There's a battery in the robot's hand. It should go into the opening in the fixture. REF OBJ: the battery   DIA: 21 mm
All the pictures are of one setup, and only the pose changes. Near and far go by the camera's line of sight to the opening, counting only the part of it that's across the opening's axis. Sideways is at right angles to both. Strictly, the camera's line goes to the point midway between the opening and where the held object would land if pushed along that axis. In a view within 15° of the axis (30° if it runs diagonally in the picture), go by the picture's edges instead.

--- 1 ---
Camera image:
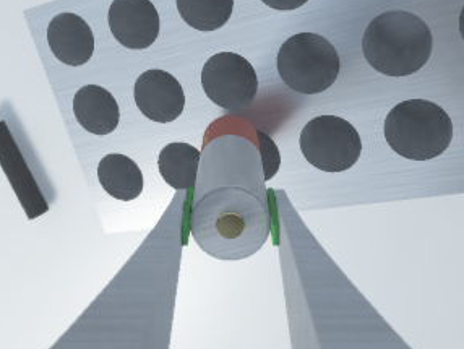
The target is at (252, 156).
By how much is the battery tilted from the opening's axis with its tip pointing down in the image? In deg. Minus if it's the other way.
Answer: 6
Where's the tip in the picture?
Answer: (230, 141)

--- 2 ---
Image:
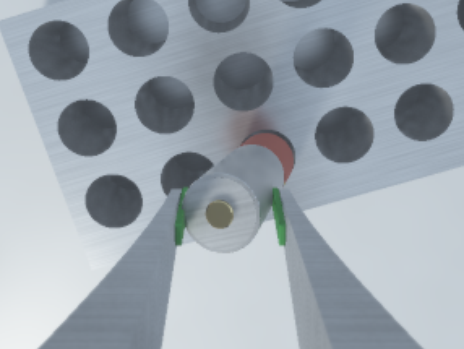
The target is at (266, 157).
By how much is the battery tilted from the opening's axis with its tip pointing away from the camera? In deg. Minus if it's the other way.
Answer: 10
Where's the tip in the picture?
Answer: (266, 160)

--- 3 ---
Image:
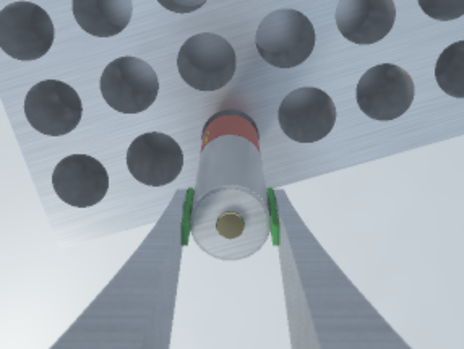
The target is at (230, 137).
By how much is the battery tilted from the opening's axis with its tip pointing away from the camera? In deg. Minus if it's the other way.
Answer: 0
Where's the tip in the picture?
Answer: (230, 141)

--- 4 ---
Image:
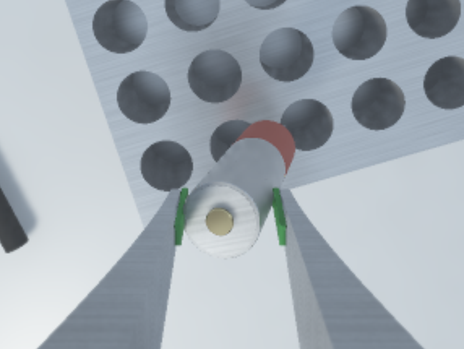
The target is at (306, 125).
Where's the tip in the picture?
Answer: (267, 147)

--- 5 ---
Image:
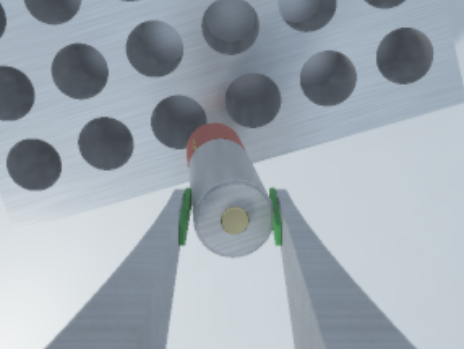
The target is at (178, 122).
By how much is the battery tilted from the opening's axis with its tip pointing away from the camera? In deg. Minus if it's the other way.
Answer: 5
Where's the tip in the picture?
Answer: (214, 149)

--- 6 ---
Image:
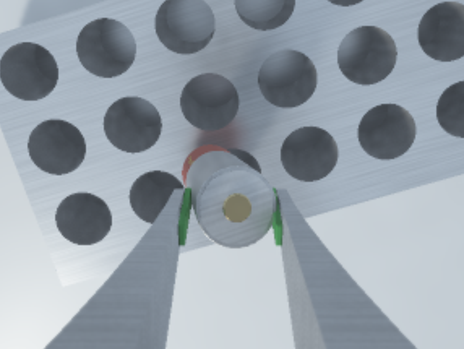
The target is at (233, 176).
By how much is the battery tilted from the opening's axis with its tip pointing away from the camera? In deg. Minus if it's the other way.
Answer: 13
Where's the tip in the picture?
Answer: (209, 172)

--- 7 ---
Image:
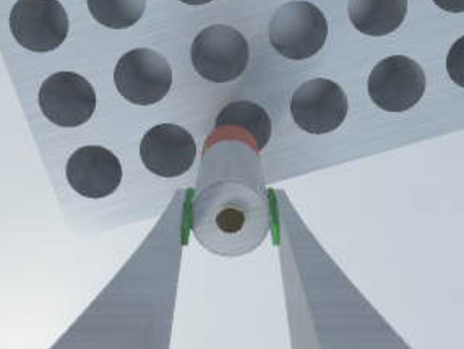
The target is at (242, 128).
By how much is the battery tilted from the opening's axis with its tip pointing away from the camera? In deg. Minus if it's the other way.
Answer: 4
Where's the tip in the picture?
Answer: (230, 151)
